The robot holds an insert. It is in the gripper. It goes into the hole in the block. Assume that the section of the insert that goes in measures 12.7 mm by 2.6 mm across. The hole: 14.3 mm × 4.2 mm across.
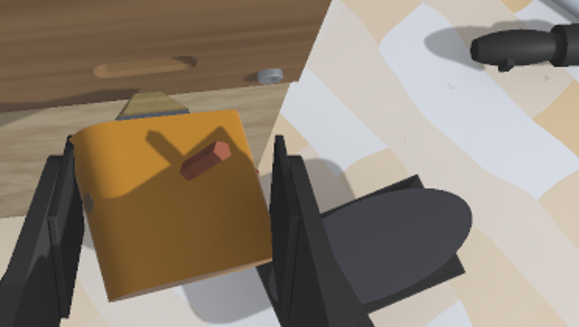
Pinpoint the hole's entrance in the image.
(145, 67)
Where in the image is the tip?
(146, 94)
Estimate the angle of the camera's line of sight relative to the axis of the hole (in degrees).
68°
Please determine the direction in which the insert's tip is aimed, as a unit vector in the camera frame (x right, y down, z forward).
[-0.27, -0.94, 0.18]
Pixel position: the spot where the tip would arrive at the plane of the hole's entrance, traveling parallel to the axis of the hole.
(145, 81)
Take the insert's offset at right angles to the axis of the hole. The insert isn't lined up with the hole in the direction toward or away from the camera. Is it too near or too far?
Too far
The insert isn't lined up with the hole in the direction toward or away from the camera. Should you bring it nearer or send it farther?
Nearer
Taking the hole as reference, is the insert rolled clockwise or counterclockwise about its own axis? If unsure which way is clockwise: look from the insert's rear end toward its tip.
clockwise
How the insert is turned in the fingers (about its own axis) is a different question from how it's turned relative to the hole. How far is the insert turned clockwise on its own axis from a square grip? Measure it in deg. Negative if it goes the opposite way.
+31
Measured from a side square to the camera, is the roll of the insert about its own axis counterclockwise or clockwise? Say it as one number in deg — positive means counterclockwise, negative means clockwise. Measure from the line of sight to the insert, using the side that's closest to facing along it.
-33
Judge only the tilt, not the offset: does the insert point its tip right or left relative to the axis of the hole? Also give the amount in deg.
left, 10°
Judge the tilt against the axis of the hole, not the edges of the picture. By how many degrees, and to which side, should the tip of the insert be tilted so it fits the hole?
10° to the right
